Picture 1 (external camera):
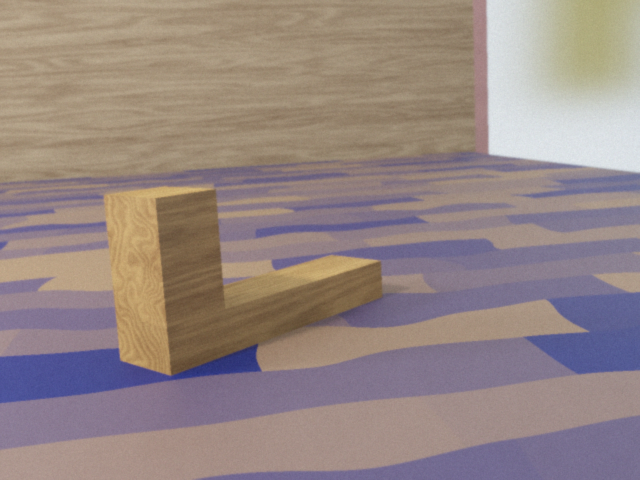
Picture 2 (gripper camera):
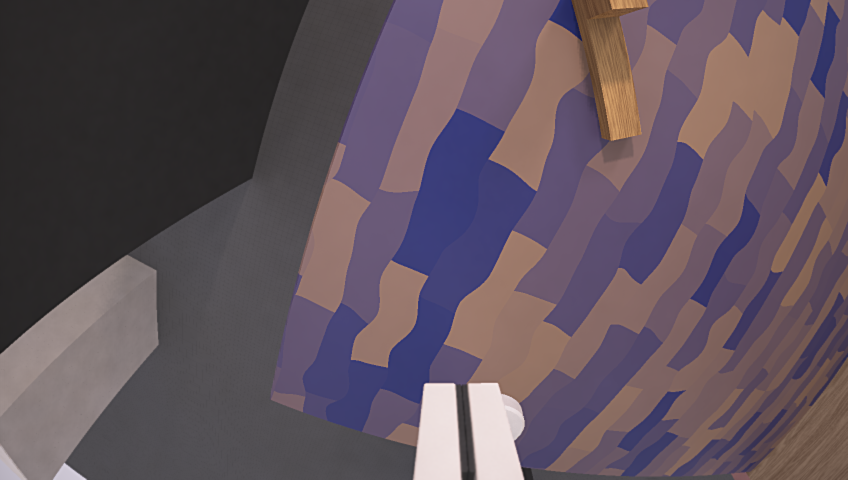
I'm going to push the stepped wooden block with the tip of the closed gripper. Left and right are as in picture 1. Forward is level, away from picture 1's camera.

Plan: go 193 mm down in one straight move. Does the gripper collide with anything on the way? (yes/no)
no
